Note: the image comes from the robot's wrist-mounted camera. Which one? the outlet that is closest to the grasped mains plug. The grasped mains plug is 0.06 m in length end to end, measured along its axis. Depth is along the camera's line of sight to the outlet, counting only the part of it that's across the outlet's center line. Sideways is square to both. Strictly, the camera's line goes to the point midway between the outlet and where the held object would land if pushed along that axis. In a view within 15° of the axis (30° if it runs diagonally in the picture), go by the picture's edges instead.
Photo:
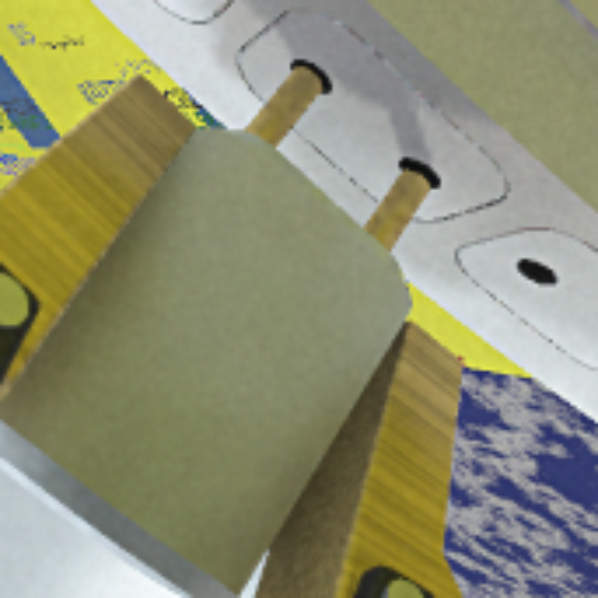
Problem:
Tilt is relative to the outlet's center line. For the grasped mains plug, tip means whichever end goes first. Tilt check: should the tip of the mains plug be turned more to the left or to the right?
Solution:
left
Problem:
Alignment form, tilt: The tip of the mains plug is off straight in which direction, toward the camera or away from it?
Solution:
The tip is off straight by 2.3° away from the camera.
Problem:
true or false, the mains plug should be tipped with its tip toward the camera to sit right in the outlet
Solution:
true
